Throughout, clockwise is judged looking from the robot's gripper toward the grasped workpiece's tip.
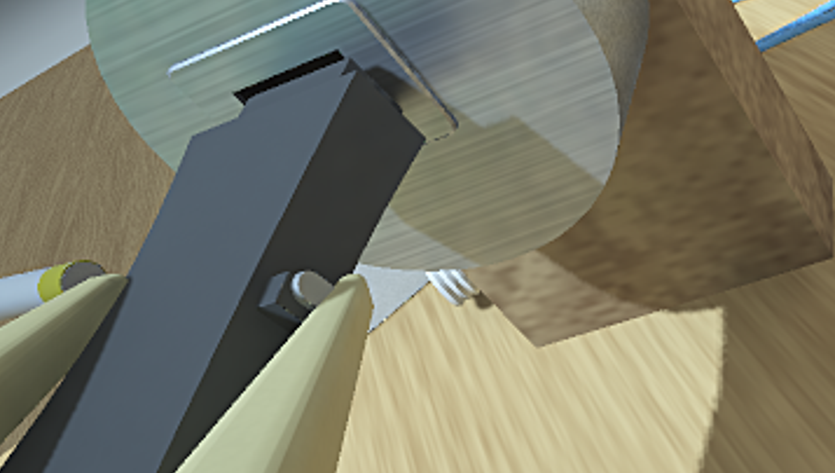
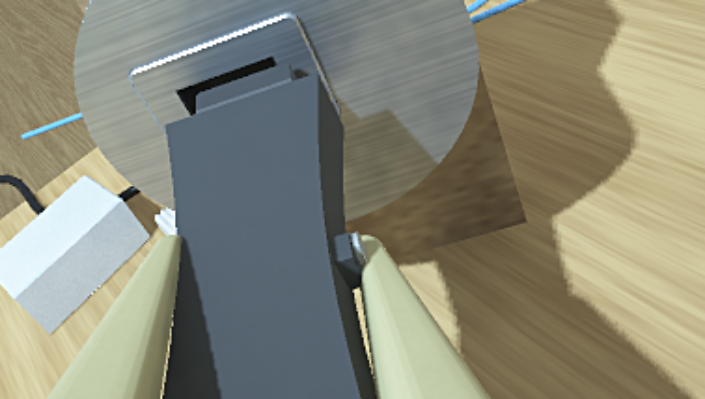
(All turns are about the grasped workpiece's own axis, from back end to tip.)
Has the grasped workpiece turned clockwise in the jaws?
No
